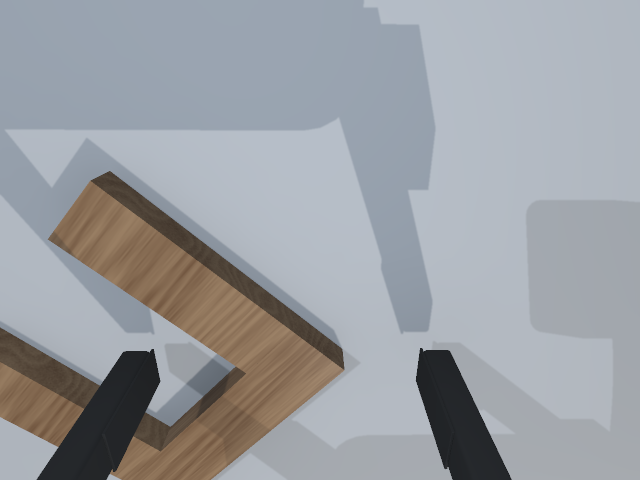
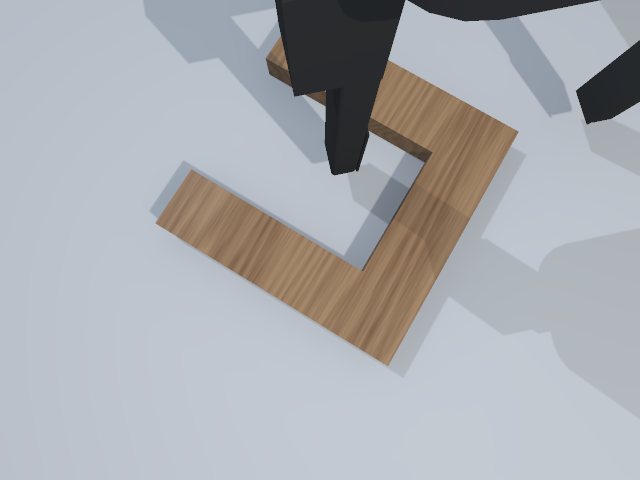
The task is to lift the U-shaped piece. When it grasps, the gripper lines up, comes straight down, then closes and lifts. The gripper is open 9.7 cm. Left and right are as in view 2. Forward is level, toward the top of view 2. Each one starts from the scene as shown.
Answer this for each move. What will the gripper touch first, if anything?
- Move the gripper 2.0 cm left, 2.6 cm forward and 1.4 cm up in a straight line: Nothing
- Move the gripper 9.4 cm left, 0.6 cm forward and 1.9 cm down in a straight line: The U-shaped piece
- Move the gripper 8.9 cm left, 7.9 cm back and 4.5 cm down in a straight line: The U-shaped piece
